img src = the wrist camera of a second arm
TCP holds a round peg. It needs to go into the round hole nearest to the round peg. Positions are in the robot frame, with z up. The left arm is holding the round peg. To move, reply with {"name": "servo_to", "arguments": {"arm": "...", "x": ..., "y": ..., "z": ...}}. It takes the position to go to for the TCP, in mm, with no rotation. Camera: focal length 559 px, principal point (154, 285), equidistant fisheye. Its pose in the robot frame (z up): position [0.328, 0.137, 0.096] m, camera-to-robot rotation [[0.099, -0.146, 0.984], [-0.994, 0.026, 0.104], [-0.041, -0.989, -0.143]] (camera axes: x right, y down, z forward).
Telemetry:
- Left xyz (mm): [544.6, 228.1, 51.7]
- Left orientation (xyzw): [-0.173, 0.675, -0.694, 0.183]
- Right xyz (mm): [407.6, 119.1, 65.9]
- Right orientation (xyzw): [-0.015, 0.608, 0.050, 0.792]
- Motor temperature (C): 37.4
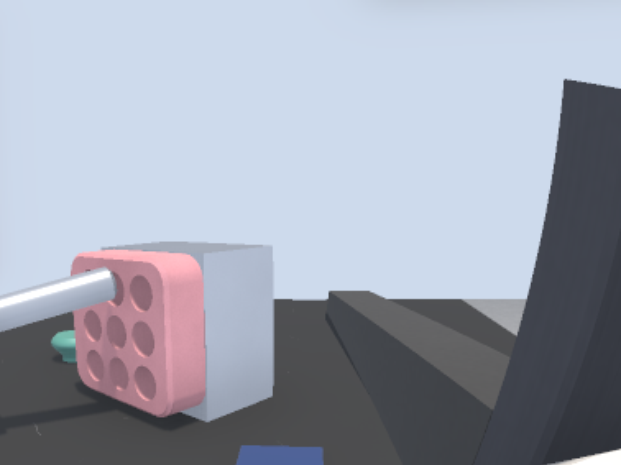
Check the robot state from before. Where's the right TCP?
[407.6, 119.1, 65.9]
